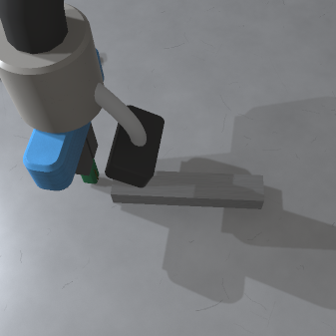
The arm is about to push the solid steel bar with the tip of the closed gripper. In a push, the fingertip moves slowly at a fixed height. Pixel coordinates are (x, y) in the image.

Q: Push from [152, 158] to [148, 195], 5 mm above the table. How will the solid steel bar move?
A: It slides, and turns counterclockwise by about 20° (seen from above).
